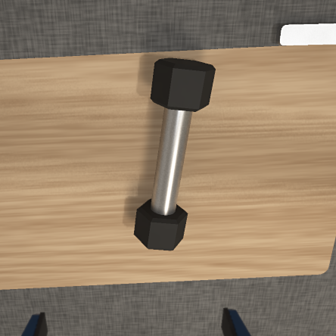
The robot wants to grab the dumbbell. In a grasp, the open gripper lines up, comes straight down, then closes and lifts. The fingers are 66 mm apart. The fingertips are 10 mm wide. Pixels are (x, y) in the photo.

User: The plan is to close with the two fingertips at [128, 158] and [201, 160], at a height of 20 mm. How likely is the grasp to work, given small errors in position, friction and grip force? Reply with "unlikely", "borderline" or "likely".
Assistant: likely
